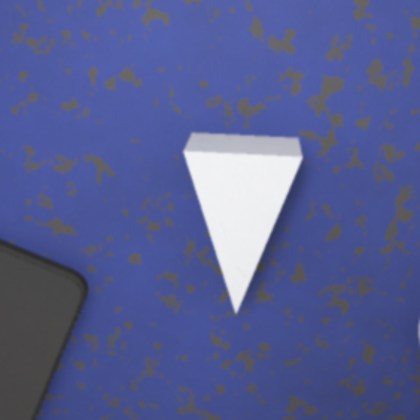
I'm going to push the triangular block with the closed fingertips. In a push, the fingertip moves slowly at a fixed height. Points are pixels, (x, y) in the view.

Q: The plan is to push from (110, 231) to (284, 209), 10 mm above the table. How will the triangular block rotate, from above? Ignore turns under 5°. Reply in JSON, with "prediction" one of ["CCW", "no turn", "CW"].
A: {"prediction": "CCW"}
